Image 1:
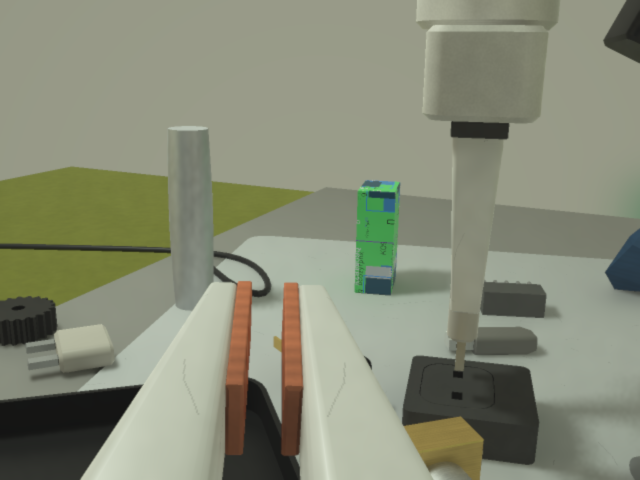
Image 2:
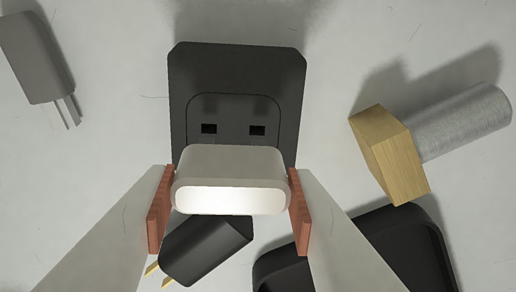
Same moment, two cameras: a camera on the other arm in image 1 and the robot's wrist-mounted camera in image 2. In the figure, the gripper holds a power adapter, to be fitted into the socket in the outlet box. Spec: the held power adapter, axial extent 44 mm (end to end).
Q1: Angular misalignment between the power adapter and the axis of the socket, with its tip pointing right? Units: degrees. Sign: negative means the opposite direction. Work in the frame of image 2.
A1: 0

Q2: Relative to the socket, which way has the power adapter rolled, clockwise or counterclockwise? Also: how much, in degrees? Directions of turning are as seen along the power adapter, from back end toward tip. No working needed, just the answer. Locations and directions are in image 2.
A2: 0°

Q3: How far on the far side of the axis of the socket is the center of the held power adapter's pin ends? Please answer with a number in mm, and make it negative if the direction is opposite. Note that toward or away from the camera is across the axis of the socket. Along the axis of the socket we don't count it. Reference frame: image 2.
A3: 0
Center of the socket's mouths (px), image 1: (457, 384)
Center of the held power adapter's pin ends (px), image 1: (459, 358)
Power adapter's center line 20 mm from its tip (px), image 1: (462, 318)
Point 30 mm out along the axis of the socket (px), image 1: (462, 326)
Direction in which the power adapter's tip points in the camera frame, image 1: [-0.02, 0.96, 0.27]
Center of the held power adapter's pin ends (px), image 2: (232, 142)
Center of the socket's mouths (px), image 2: (233, 129)
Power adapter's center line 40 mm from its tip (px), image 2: (231, 193)
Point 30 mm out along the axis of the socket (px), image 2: (232, 159)
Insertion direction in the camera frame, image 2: [-0.05, -0.42, 0.91]
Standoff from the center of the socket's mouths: 14 mm
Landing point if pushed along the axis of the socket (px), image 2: (233, 129)
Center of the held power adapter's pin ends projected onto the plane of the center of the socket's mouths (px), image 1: (457, 384)
